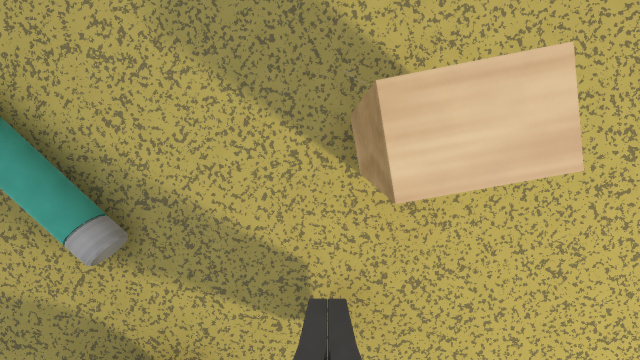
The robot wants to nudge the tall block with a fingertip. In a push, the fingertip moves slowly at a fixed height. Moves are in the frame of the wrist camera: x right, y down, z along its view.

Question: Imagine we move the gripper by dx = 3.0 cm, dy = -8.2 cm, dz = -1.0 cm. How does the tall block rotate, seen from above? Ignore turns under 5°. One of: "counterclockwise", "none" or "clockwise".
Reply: clockwise

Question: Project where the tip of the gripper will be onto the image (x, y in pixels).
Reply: (413, 109)
